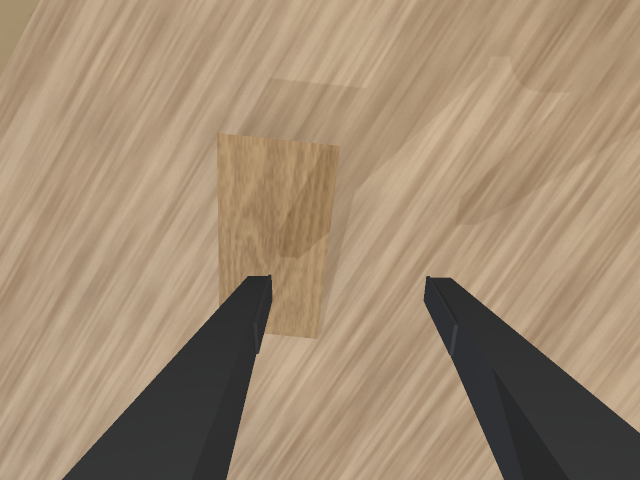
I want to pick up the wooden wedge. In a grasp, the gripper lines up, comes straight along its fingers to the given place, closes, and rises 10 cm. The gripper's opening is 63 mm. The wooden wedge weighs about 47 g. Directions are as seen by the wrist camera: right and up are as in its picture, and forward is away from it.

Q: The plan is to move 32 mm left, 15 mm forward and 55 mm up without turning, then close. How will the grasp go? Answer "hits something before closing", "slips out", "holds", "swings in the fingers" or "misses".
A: holds
